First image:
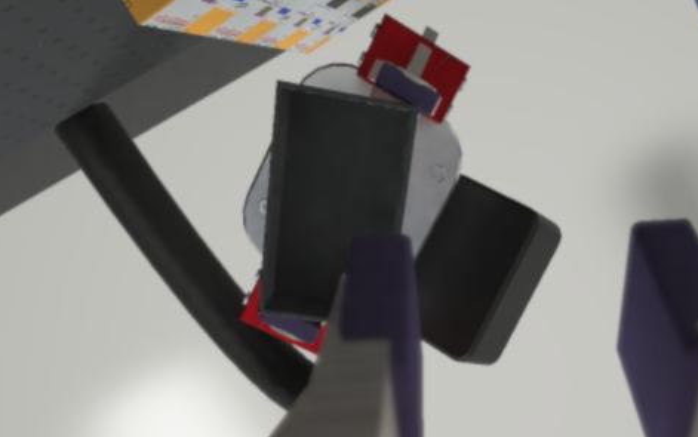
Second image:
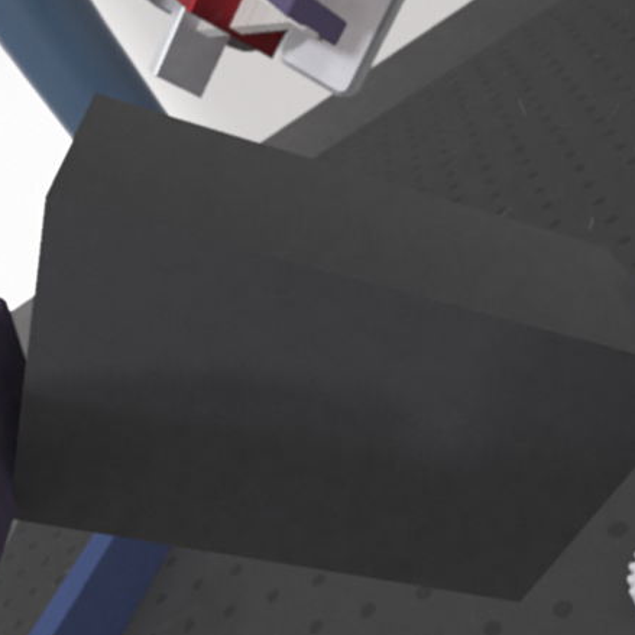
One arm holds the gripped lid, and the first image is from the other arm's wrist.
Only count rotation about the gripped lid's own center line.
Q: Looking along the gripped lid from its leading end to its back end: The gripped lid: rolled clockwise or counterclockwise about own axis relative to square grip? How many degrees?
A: counterclockwise, 20°
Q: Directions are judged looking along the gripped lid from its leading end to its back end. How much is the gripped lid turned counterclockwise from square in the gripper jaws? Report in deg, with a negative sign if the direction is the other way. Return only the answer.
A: 20
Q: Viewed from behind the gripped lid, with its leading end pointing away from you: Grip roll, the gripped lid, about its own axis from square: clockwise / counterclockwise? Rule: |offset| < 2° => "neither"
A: clockwise
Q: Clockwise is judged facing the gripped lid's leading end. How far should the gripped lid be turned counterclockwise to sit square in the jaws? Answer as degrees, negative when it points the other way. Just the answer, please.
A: -20
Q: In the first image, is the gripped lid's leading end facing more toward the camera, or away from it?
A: toward
